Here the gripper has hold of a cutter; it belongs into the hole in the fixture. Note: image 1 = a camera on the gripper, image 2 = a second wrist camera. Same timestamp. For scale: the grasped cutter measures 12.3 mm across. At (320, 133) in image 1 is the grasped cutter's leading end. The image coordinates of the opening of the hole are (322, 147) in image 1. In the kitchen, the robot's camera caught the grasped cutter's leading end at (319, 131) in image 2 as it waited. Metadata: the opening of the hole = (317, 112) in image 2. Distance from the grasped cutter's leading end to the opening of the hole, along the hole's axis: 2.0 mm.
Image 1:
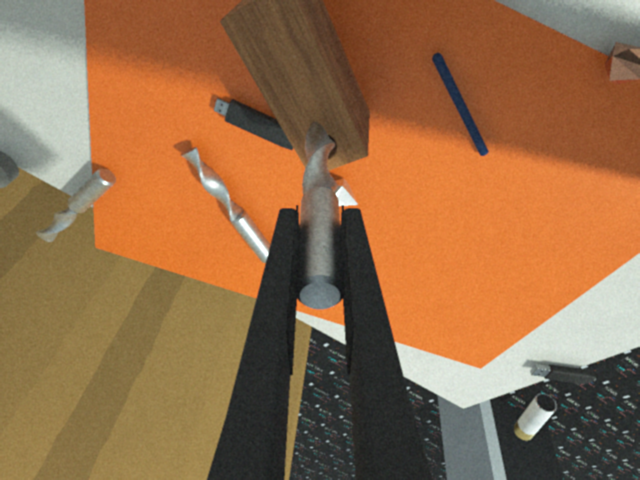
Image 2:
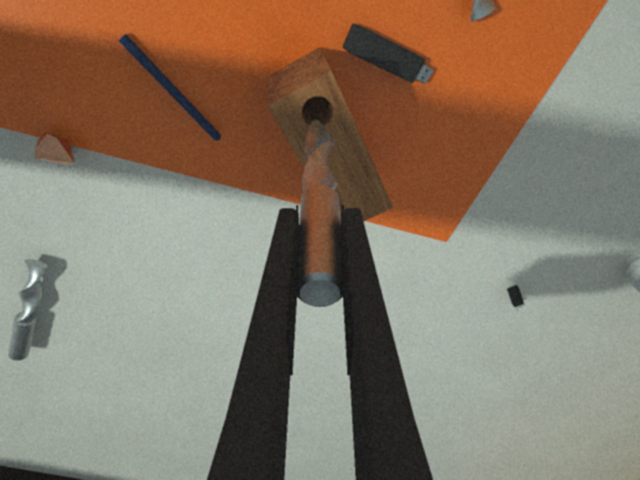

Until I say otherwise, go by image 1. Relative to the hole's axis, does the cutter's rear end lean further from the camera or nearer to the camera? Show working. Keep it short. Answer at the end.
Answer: If it were straight, the cutter would be seen about 28° from end-on
It's seen about 25° from end-on
Its rear end leans 28 - 25 = 3° nearer to the camera, so its leading end points further from the camera
Answer: Nearer
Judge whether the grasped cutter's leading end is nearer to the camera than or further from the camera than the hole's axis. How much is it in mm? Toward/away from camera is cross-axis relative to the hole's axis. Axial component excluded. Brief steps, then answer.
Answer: Image 1: leading end at (320, 133), hole at (322, 147)
Image 2: leading end at (319, 131), hole at (317, 112)
Let g be the gap along the axis, d the offset away from image 1's camera, and s the offset to the right in image 1
s ≈ -2.2 mm
In image 1 it looks -5.2 mm out along the axis: 0.5 g + 0.87 d + 0.01 s = -5.2
In image 2 it looks 7.6 mm out along the axis: 0.34 g - 0.83 d - 0.44 s = 7.6
Solving: g = 2.1 mm, d = -7.1 mm
Answer: 7.1 mm nearer
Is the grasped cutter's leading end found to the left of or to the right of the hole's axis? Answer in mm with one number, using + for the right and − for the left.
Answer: -2.2
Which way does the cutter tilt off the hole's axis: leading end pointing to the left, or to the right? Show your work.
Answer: Leading end at (320, 133)
50 mm back along its center line: (320, 200)
If it were straight, that would be at (303, 205)
The difference has a component of 14.9 px to the right
At about 3.05 px/mm, that's 14.9 / 3.05 = 4.9 mm
Its rear end leans asin(4.9 / 50) = 6° that way, so its leading end points to the left
Answer: Left
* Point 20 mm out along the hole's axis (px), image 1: (317, 172)
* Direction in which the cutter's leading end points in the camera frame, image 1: [0.00, -0.64, 0.77]
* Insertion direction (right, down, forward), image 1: [0.11, -0.67, 0.73]
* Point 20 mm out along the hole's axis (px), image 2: (323, 130)
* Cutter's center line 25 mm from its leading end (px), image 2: (319, 160)
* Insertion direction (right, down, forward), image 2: [-0.11, -0.59, 0.80]
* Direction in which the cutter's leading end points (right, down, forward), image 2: [0.00, -0.64, 0.77]
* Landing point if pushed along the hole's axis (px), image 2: (319, 129)
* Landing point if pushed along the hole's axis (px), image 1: (320, 131)
